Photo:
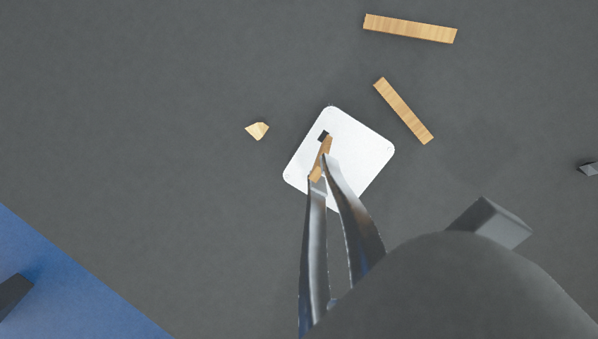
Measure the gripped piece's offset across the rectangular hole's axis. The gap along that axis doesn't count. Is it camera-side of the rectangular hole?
No.
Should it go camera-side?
Yes.
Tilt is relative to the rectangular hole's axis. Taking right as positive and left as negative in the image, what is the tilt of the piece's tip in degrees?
4°
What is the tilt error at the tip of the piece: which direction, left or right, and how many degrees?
Right, 4°
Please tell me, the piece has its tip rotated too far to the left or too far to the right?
Too far to the right.
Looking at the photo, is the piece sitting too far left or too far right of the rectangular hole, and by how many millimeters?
Too far right, 3.8 mm
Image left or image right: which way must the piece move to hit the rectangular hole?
Image left
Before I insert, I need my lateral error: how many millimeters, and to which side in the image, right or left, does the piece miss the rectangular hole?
3.8 mm, right
